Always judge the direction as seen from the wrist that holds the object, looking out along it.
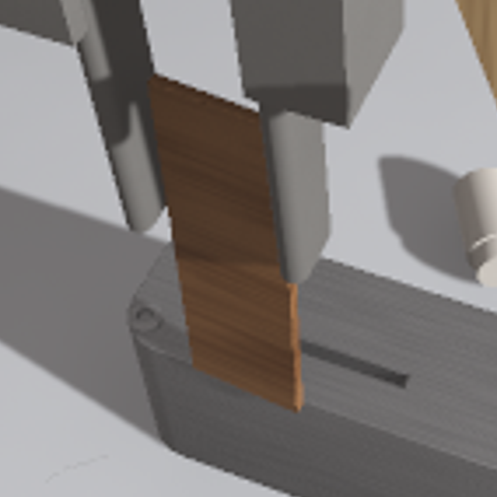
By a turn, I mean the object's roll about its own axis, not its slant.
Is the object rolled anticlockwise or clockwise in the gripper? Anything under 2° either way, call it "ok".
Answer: Clockwise
